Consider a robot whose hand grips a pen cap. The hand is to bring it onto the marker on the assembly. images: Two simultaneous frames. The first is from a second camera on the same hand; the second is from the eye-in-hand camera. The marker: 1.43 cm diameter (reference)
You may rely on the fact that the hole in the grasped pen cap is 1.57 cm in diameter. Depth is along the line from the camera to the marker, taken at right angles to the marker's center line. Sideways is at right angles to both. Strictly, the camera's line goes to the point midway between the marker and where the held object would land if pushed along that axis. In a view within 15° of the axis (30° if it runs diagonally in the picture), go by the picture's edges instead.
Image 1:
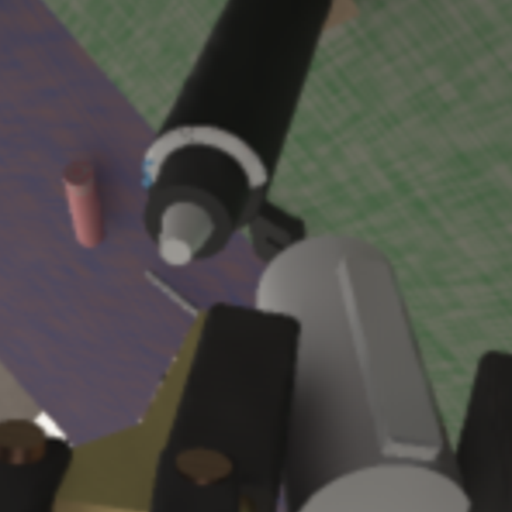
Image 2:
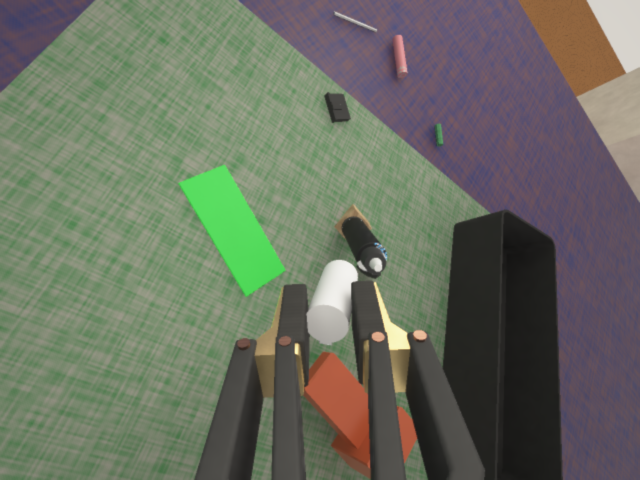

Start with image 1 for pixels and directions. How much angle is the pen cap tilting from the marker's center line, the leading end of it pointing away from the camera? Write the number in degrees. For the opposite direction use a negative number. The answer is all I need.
7
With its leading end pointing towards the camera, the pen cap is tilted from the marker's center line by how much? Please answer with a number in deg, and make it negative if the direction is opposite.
-7
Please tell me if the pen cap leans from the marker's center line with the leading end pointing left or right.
left
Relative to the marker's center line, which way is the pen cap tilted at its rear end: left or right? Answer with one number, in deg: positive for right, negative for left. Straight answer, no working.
13
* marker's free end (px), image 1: (175, 252)
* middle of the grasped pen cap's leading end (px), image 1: (328, 294)
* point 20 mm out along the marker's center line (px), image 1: (137, 341)
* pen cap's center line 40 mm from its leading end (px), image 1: (374, 497)
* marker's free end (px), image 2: (378, 268)
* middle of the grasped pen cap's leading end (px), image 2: (340, 275)
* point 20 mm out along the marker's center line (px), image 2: (386, 281)
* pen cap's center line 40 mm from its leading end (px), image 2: (328, 316)
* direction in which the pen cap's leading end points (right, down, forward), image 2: [0.18, -0.36, 0.91]
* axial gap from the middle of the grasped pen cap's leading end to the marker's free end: 3.9 mm
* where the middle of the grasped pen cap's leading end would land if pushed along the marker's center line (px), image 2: (339, 273)
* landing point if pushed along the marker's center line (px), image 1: (332, 277)
